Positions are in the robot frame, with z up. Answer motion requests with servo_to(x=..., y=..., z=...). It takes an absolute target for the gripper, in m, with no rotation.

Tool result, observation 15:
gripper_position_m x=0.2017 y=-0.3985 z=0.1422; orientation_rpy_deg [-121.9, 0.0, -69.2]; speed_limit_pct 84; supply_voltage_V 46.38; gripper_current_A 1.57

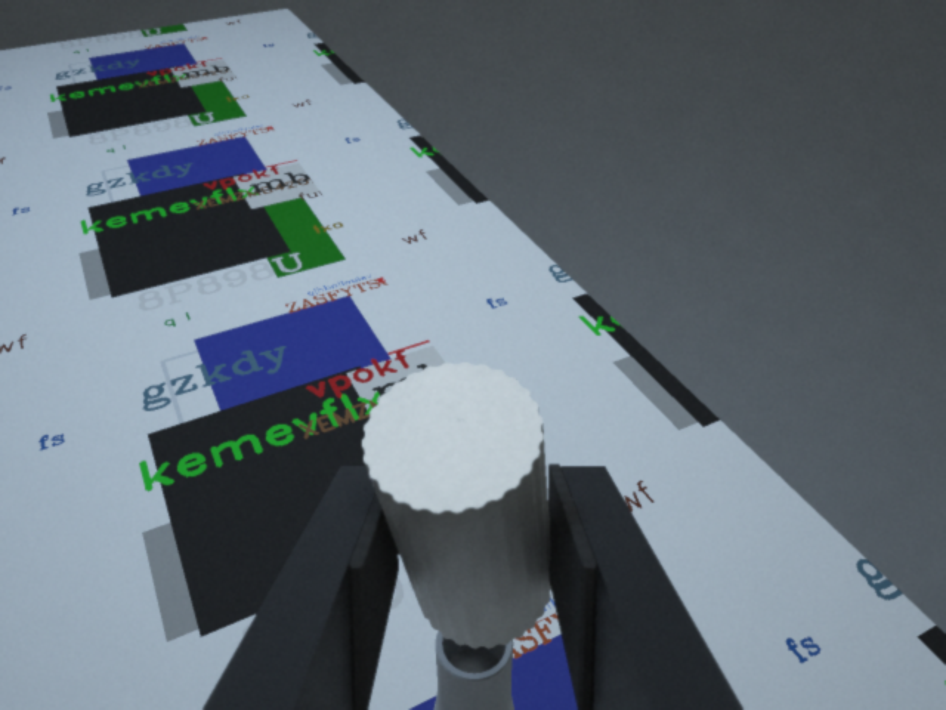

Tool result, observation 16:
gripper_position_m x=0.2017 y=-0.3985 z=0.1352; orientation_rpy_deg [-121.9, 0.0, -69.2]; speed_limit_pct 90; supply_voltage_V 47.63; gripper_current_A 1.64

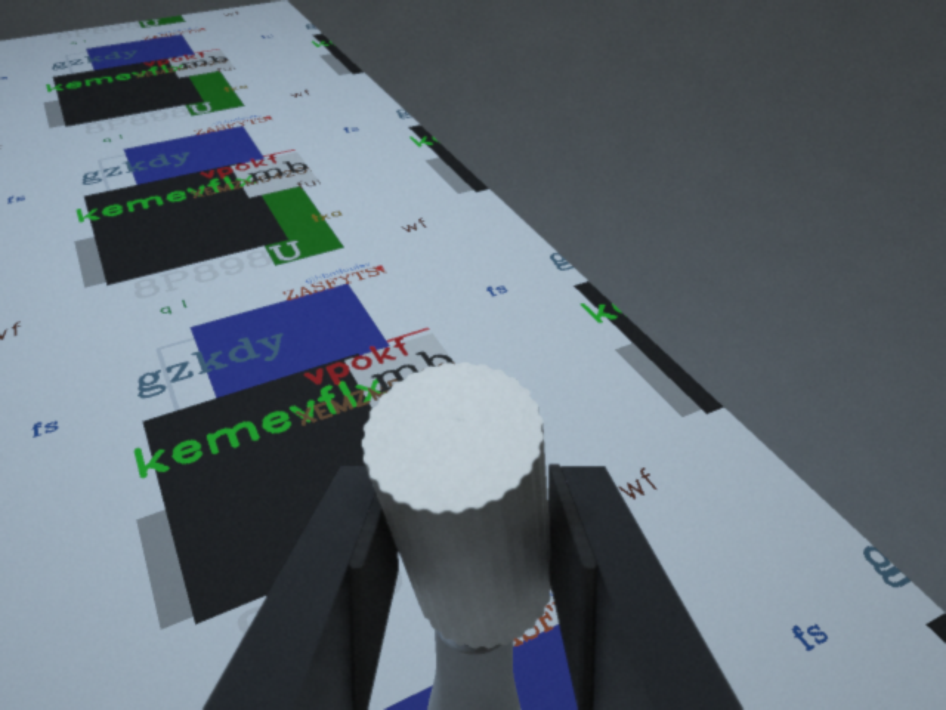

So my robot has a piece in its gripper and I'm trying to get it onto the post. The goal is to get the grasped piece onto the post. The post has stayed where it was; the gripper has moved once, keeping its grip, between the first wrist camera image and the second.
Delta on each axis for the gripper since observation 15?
x=0.0000 y=0.0000 z=-0.0070
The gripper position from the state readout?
x=0.2017 y=-0.3985 z=0.1352
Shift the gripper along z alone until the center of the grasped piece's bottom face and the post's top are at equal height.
servo_to(x=0.2017, y=-0.3985, z=0.1253)
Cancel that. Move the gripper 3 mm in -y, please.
servo_to(x=0.2017, y=-0.4015, z=0.1352)
